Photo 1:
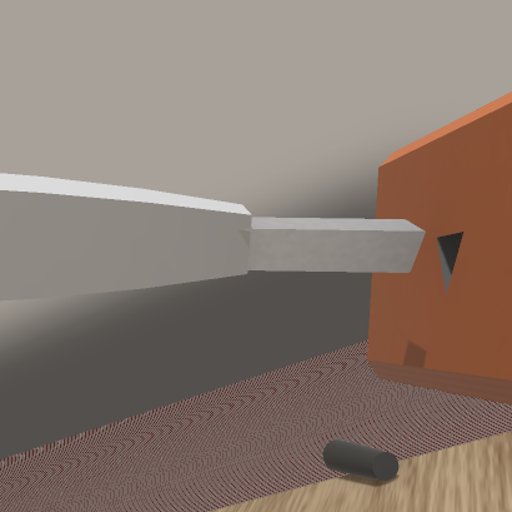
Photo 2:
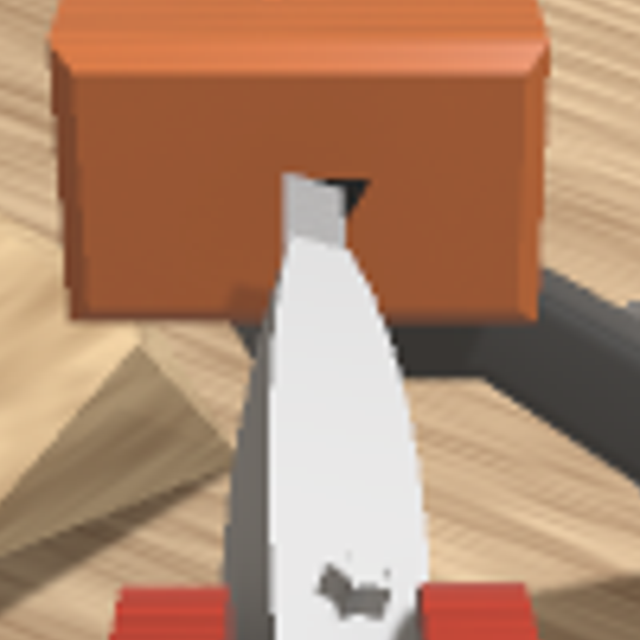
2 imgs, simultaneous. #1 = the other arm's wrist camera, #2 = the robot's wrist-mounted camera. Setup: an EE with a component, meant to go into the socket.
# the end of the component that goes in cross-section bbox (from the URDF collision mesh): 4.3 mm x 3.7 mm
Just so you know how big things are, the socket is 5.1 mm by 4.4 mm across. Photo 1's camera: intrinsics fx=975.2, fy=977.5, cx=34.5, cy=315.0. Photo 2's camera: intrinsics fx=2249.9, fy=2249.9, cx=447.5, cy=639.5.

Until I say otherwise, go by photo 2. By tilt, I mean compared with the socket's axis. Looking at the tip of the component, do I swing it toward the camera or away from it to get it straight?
Away
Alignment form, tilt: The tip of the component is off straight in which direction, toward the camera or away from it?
The tip is off straight by 3° toward the camera.
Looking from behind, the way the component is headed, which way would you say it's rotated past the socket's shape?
Clockwise.
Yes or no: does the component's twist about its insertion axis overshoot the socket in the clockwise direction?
Yes
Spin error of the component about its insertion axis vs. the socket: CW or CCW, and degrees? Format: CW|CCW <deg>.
CW 17
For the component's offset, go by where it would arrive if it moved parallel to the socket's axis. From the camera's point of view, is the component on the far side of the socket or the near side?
The near side
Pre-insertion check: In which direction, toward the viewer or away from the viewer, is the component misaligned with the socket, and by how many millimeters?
Toward the viewer, 1 mm
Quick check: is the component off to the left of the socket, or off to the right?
It's off to the left.
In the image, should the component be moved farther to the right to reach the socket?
Yes
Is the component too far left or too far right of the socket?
left
